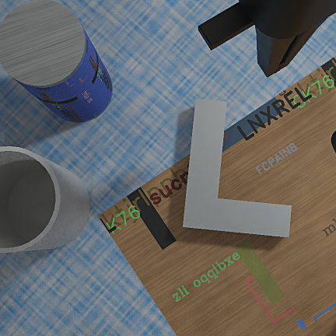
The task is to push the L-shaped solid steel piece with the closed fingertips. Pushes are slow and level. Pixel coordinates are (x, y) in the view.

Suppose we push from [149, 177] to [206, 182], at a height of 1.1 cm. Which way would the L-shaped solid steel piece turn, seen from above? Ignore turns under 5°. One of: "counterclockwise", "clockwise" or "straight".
straight
